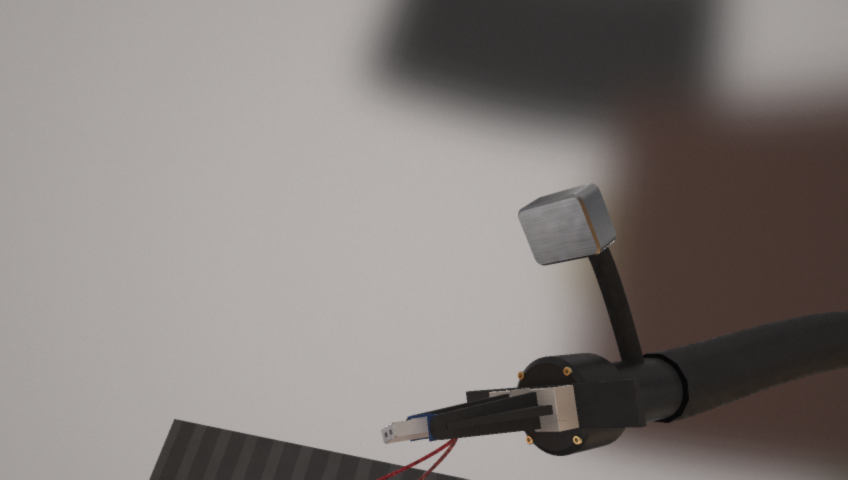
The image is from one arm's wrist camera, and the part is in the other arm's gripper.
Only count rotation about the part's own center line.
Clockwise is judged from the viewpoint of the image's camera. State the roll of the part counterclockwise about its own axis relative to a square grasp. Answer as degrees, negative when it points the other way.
17
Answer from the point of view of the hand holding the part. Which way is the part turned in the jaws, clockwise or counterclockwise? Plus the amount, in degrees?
Clockwise, 17°
